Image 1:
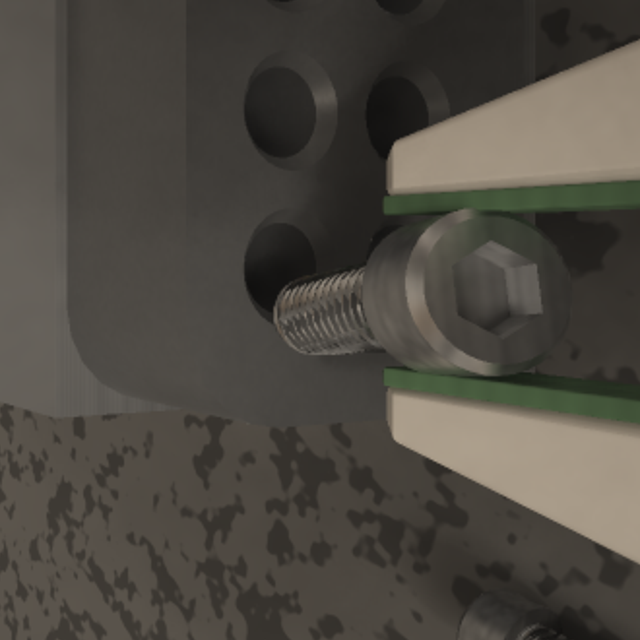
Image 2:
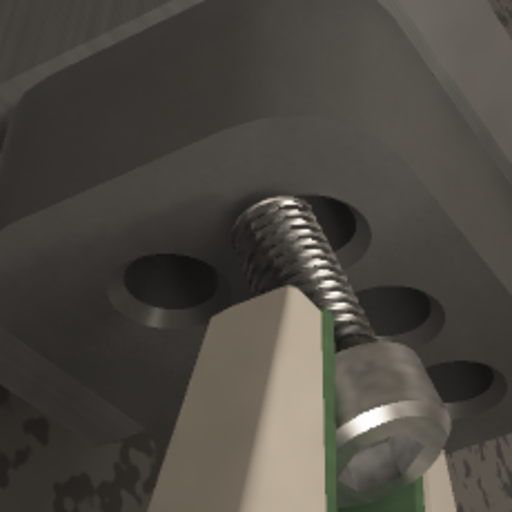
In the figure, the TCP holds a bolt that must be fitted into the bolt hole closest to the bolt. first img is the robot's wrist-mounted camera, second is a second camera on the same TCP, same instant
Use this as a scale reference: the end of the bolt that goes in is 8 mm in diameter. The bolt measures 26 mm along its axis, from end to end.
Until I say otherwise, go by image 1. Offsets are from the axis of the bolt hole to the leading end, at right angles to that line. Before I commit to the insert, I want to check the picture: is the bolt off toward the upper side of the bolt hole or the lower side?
It's off toward the lower side in the picture.
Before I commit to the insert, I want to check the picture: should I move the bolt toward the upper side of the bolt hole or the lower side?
Move it toward the upper side in the picture.
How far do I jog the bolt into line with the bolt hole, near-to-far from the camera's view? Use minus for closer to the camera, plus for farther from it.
-1.2 mm
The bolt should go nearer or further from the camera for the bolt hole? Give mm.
Nearer, 1.2 mm.
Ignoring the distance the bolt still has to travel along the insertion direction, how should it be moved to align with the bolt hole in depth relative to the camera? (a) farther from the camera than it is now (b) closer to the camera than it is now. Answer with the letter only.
b
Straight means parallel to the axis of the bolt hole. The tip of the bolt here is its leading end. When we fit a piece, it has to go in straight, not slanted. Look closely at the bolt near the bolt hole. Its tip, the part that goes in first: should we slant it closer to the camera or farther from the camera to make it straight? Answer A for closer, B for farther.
A
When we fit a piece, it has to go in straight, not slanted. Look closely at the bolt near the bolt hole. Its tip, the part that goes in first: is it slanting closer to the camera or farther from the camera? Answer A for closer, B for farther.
B
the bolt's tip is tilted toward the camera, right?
no
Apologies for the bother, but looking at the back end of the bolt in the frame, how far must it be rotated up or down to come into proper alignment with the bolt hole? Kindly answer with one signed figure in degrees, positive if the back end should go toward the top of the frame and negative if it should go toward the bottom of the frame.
-7°
